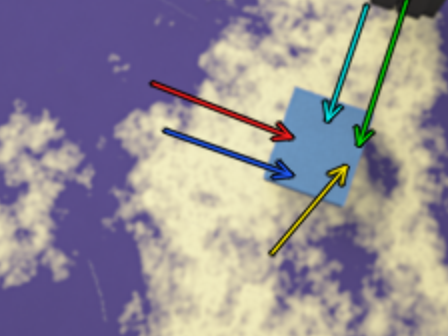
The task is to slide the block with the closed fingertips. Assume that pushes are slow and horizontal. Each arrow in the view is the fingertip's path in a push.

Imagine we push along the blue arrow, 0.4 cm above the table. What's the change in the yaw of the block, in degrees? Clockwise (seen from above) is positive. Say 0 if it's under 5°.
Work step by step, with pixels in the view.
The push goes from (165, 130) to (290, 175).
In the view, it goes mostly right.
The center of mass is at (318, 147).
The push's line passes below the center of mass.
Pushing right, below the center of mass, turns it counterclockwise.
Answer: -30
